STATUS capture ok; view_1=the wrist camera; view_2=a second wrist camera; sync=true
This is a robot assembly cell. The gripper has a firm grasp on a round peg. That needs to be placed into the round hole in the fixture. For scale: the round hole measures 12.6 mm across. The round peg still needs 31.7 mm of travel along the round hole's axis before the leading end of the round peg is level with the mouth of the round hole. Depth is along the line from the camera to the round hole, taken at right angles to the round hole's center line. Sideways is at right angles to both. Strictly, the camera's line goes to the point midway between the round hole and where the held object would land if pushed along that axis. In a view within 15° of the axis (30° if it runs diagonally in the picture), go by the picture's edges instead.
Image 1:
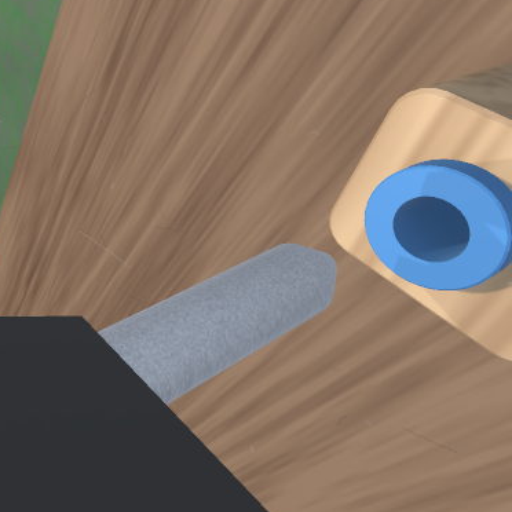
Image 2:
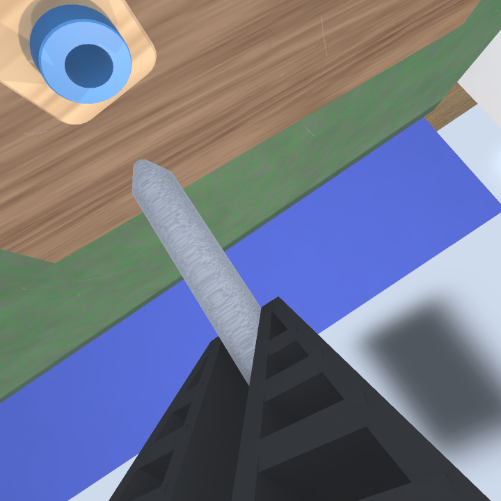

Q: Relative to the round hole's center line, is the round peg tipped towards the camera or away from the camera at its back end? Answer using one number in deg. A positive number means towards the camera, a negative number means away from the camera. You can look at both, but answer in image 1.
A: 0

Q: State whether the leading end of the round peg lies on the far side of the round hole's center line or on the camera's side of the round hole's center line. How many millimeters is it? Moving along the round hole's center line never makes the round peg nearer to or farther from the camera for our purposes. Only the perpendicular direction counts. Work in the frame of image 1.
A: 2.0 mm to the camera's side

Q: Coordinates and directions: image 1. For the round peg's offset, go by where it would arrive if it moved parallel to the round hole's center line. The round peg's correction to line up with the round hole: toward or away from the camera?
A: Away

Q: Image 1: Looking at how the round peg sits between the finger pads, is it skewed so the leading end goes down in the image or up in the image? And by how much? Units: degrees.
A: 1° up

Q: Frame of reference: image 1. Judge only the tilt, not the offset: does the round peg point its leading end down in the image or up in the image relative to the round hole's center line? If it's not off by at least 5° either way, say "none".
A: none
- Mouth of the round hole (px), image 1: [429, 229]
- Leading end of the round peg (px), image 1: [323, 264]
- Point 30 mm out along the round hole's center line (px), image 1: [330, 280]
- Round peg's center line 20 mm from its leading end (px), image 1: [239, 310]
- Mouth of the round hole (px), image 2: [90, 67]
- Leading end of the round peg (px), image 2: [140, 164]
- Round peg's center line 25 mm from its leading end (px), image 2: [189, 242]
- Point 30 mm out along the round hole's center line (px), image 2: [143, 150]
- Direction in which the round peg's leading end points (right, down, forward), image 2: [-0.55, -0.81, 0.20]
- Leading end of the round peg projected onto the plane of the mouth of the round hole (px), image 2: [86, 78]
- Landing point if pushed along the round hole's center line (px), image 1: [430, 212]

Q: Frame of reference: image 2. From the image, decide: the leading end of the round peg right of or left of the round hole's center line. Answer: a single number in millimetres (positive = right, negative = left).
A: -2.4
